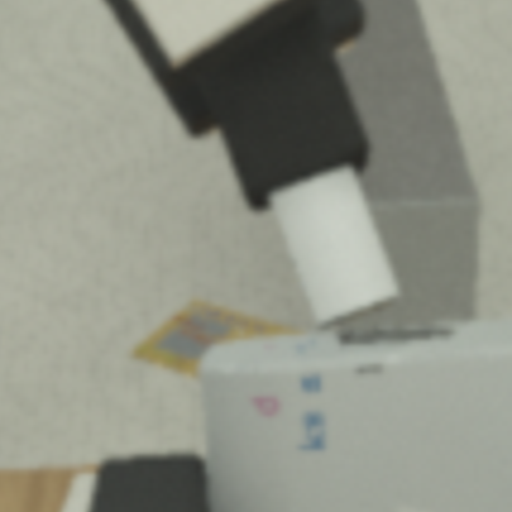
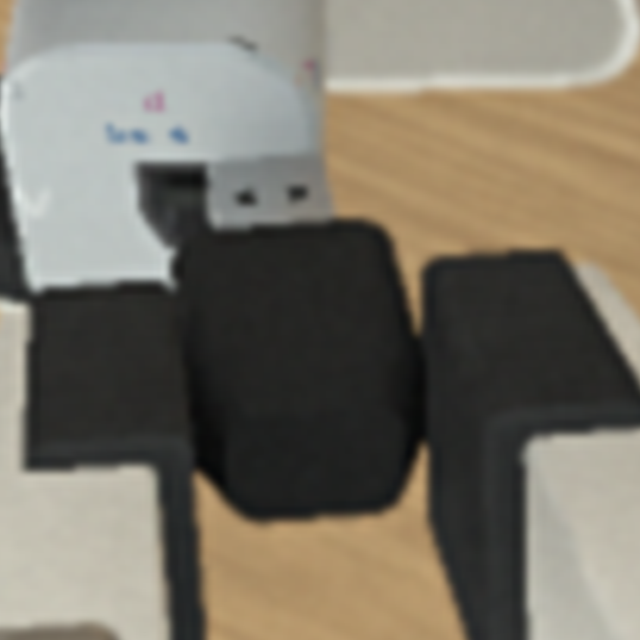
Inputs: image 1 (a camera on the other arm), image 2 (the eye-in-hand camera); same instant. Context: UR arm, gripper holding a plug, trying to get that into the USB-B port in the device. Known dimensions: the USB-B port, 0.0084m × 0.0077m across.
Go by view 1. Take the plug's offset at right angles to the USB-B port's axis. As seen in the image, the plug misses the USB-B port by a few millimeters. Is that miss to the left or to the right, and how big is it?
To the left, 3.0 mm
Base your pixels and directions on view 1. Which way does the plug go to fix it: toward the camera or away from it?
Toward the camera, 4.1 mm.
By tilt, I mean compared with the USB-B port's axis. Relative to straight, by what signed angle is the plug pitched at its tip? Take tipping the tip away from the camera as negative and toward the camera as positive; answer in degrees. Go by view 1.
+8°
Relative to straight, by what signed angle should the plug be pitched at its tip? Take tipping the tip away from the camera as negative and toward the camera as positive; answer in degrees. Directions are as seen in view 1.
-8°
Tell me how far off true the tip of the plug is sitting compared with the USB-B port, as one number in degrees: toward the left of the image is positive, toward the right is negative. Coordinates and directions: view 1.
-17°
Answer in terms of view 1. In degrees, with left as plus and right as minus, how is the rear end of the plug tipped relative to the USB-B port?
+17°
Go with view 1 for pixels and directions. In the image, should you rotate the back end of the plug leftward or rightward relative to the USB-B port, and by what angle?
Rightward, 17°
